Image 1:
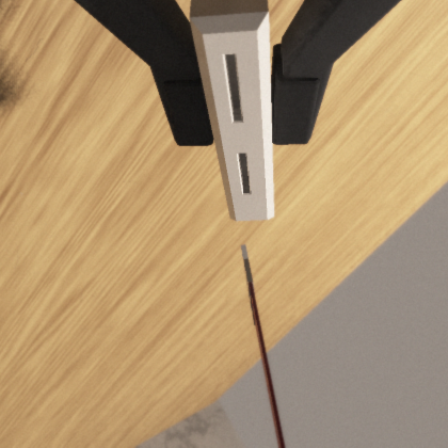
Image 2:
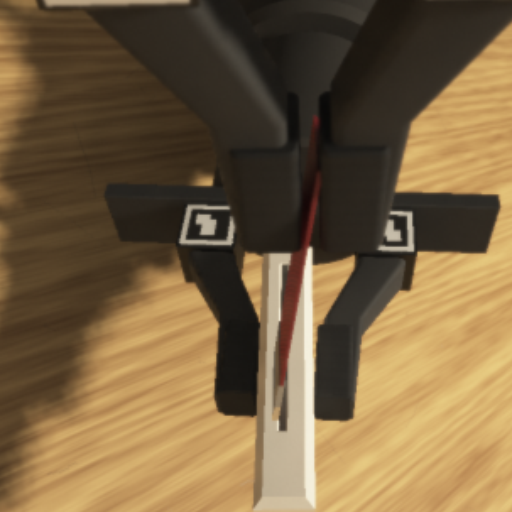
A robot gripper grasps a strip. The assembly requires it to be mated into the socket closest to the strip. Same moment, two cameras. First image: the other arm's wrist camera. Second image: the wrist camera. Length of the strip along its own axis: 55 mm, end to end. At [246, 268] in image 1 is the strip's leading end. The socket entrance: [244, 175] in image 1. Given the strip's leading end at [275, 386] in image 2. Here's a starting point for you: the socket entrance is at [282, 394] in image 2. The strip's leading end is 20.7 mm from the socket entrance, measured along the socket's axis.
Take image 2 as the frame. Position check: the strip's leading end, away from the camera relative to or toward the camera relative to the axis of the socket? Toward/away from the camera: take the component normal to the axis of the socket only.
Toward

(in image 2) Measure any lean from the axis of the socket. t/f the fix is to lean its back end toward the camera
true

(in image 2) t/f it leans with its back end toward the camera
false

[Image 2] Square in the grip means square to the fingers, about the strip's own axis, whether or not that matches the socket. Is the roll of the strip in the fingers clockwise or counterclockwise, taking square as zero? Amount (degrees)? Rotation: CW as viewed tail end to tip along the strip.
1° counterclockwise

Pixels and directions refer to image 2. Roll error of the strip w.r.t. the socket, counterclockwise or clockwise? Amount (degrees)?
0°

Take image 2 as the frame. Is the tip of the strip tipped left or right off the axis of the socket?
Left

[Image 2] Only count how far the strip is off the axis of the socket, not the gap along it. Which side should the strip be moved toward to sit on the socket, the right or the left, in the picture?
right

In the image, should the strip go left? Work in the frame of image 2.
No
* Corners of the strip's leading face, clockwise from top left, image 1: [240, 245], [245, 244], [251, 288], [247, 289]
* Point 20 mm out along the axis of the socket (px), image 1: [245, 250]
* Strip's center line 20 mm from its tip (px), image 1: [262, 348]
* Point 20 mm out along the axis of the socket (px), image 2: [278, 350]
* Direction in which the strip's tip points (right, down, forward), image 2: [-0.14, 0.76, 0.63]
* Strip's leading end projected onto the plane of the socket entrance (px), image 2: [280, 429]
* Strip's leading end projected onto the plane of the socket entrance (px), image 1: [245, 193]

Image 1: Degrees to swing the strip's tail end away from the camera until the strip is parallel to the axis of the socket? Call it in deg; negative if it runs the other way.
15

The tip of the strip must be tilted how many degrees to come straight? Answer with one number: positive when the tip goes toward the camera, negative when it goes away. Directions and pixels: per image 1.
+15°
